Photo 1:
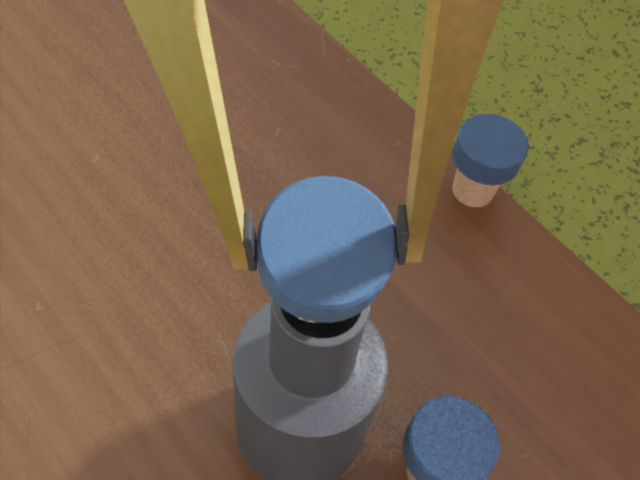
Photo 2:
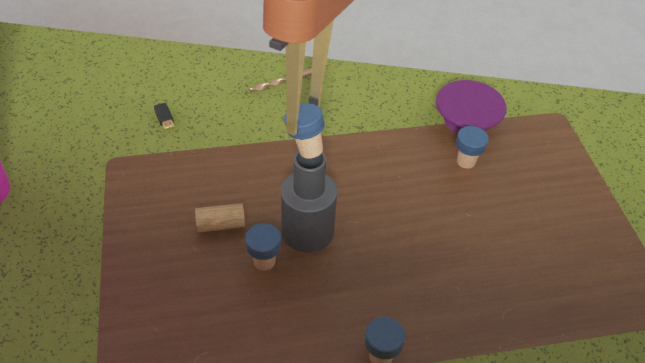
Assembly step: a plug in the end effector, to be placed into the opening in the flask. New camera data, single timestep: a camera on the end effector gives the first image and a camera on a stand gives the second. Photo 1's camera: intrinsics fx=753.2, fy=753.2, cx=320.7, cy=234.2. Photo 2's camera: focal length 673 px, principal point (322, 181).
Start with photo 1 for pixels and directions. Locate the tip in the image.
(315, 286)
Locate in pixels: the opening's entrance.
(321, 300)
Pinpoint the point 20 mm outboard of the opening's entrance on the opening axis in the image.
(326, 266)
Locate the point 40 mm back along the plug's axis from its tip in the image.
(327, 241)
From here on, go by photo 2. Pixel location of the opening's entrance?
(309, 158)
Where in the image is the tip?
(311, 150)
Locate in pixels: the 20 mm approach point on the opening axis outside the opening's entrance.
(310, 143)
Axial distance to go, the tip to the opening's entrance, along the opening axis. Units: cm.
0.87 cm
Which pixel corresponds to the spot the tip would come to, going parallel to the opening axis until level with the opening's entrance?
(311, 157)
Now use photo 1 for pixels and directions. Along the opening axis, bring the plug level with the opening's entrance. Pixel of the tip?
(313, 300)
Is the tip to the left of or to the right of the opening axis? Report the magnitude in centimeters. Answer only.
Left, 0.23 cm
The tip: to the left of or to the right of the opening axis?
Left
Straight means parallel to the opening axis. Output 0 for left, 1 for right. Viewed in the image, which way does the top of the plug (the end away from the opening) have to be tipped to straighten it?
0
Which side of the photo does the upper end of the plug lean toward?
The right.
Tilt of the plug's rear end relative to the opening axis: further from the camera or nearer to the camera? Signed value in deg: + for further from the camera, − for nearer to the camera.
-13
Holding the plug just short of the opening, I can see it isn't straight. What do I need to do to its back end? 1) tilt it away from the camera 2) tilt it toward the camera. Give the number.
1
